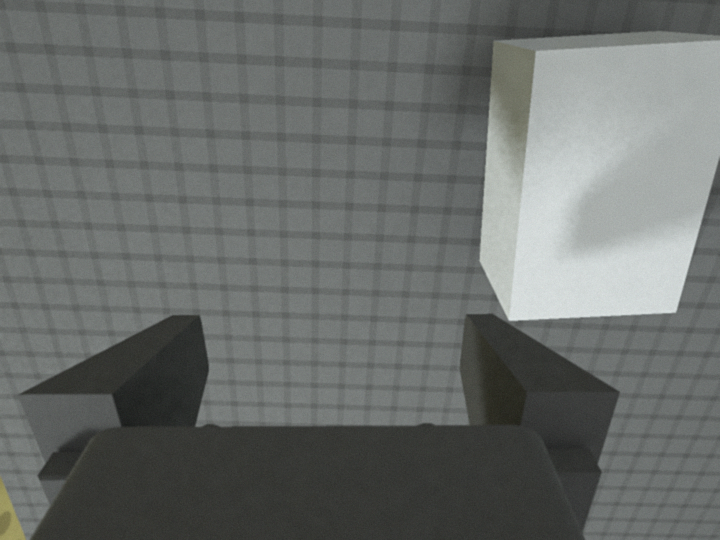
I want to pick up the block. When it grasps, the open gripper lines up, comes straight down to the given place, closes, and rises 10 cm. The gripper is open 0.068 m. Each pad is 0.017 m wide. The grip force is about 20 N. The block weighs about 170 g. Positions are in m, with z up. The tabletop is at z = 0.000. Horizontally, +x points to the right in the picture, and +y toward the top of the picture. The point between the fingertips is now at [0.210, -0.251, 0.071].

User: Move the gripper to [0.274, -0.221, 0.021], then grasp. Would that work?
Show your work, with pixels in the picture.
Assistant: Open fingertips: [428, 175] and [636, 175]
Their height above the table: 0.021 m
Way in: a finger hits the block at [701, 175].
Answer: No

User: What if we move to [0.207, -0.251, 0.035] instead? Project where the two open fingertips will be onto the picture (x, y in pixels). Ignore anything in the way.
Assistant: [224, 277] and [431, 276]

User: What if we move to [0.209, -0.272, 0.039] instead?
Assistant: [234, 336] and [434, 335]

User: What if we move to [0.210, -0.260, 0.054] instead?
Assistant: [224, 335] and [449, 334]

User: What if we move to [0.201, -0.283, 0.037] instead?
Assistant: [217, 360] and [410, 359]
